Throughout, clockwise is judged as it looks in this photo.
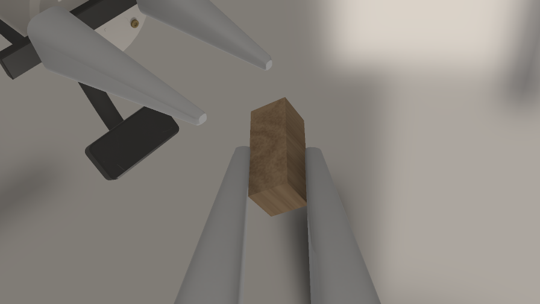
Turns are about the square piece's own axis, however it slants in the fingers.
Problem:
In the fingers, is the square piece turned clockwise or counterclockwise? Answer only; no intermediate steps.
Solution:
counterclockwise
